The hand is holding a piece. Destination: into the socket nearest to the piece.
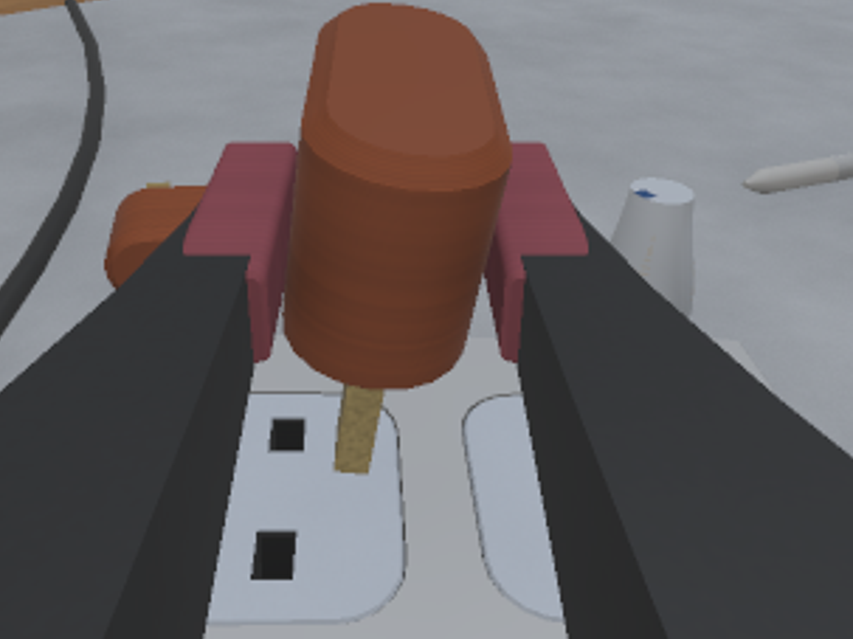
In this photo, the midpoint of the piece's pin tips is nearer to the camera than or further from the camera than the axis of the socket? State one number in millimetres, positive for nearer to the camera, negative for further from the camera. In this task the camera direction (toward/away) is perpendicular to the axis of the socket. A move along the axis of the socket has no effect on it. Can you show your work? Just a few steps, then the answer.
Tip at [354, 387], socket at [281, 489]
Gap along the axis ≈ 18.4 mm
Pushed straight in, it lands at [352, 493]
Its miss has a component of 6.0 px nearer to the camera
Scale that way ≈ 5.42 px/mm
Offset = 6.0 / 5.42 = 1.1 mm
Answer: 1.1
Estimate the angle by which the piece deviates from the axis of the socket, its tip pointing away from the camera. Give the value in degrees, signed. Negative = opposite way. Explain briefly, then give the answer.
If it were straight, the piece would be seen about 51° from end-on
It's seen about 45° from end-on
Its top leans 51 - 45 = 6° nearer to the camera, so its tip points further from the camera
Answer: 6
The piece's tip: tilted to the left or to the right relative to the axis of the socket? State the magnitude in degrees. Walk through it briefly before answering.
Tip at [354, 387]
30 mm back along its center line: [387, 191]
If it were straight, that would be at [359, 175]
The difference has a component of 26.3 px to the right
At about 8.89 px/mm, that's 26.3 / 8.89 = 3.0 mm
Its top leans asin(3.0 / 30) = 6° that way, so its tip points to the left
Answer: Left, 6 degrees
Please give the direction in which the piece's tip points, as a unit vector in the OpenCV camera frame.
[-0.14, 0.84, 0.52]
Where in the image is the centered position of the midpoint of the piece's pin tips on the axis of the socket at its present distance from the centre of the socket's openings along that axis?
[278, 383]
